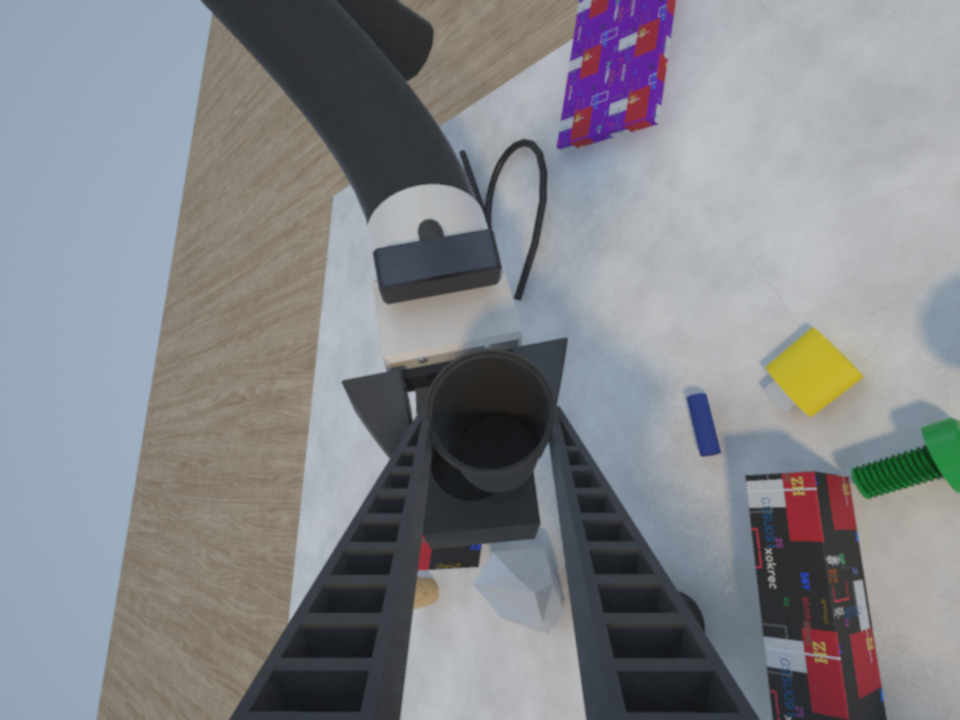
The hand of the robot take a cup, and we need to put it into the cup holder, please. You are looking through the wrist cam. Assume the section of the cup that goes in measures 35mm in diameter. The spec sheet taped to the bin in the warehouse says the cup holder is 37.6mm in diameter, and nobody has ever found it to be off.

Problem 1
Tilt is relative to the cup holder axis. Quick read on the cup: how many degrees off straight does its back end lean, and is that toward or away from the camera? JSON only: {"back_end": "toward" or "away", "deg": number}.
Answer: {"back_end": "toward", "deg": 2}
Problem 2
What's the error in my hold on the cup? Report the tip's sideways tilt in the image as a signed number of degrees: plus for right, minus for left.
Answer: 3°
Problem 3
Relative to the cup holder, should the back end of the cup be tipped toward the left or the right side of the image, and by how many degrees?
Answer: Toward the right side, 3 degrees
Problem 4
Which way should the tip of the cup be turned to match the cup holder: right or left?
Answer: Left
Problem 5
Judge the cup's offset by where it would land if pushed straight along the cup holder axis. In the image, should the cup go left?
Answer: Yes
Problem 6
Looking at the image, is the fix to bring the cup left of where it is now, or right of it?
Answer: The fix is to bring it left.
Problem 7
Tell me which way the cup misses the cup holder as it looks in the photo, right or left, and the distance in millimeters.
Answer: Right, 11.7 millimeters
